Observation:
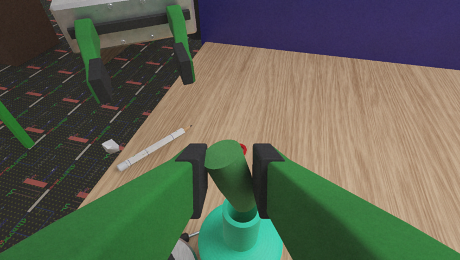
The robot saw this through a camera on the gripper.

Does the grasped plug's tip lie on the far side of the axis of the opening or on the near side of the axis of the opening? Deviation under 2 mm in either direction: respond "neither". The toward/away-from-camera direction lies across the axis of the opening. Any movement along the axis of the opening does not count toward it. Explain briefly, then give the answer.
Tip at [244, 201], opening at [242, 208]
Gap along the axis ≈ 20.4 mm
Pushed straight in, it lands at [243, 218]
Its miss has a component of 10.5 px to the near side
Scale that way ≈ 1.53 px/mm
Offset = 10.5 / 1.53 = 6.9 mm
Answer: Near side

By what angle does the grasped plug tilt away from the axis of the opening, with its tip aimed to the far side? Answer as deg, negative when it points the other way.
-6

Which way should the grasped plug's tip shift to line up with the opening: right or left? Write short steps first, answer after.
Tip at [244, 201], opening at [242, 208]
Gap along the axis ≈ 20.4 mm
Pushed straight in, it lands at [243, 218]
Its miss has a component of 2.0 px right
Scale that way ≈ 1.64 px/mm
Offset = 2.0 / 1.64 = 1.2 mm
Answer: Left

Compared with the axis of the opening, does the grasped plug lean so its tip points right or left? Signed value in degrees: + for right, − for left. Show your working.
Tip at [244, 201]
30 mm back along its center line: [226, 163]
If it were straight, that would be at [247, 167]
The difference has a component of 22.2 px left
At about 2.15 px/mm, that's 22.2 / 2.15 = 10.3 mm
Its upper end leans asin(10.3 / 30) = 20° that way, so its tip points right
Answer: 20
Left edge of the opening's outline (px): [227, 206]
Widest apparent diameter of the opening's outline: 31 px
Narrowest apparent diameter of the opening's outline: 28 px
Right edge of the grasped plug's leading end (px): [257, 199]
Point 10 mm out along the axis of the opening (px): [242, 199]
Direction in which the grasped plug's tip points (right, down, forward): [0.33, 0.76, 0.55]
